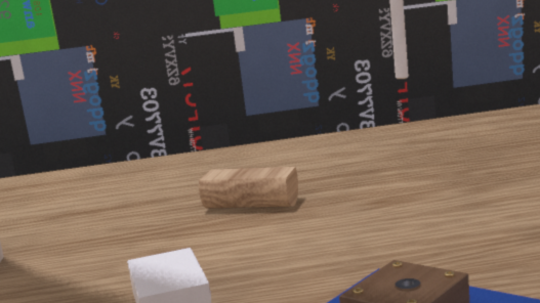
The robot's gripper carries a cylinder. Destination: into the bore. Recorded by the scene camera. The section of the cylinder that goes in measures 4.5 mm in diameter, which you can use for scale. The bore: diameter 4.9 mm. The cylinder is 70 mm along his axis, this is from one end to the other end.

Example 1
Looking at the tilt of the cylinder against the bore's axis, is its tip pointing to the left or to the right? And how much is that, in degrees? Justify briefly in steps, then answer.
Tip at (401, 77)
20 mm back along its center line: (397, 22)
If it were straight, that would be at (397, 22)
The difference has a component of 0.0 px to the left
At about 2.85 px/mm, that's 0.0 / 2.85 = 0.0 mm
Its upper end leans asin(0.0 / 20) = 0° that way
=> 0°
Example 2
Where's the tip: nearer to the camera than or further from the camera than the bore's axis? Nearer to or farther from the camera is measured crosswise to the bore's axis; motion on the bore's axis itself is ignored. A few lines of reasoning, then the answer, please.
Tip at (401, 77), bore at (407, 283)
Gap along the axis ≈ 82.2 mm
Pushed straight in, it lands at (416, 285)
Its miss has a component of 2.6 px nearer to the camera
Scale that way ≈ 1.05 px/mm
Offset = 2.6 / 1.05 = 2.5 mm
=> Nearer
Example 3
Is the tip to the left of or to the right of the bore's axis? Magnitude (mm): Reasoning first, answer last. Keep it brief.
Tip at (401, 77), bore at (407, 283)
Gap along the axis ≈ 82.2 mm
Pushed straight in, it lands at (416, 285)
Its miss has a component of 8.9 px to the right
Scale that way ≈ 2.57 px/mm
Offset = 8.9 / 2.57 = 3.5 mm
=> 3.5 mm right
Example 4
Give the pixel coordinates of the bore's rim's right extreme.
(413, 283)
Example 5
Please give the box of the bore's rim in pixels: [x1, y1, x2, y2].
[401, 280, 413, 286]
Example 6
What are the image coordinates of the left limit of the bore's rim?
(401, 283)
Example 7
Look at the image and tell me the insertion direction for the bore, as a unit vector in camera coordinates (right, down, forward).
[0.11, 0.94, 0.32]
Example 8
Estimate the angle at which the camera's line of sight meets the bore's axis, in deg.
66
